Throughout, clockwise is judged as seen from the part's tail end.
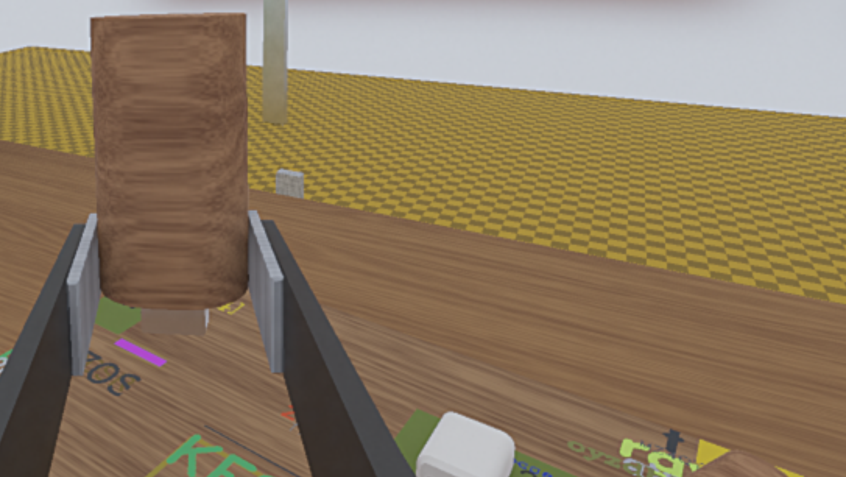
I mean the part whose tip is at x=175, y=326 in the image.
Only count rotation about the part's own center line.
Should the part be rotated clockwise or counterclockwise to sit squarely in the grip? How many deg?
Counterclockwise, 8°
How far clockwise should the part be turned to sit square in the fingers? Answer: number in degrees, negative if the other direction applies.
-8
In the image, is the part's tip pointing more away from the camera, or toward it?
Away
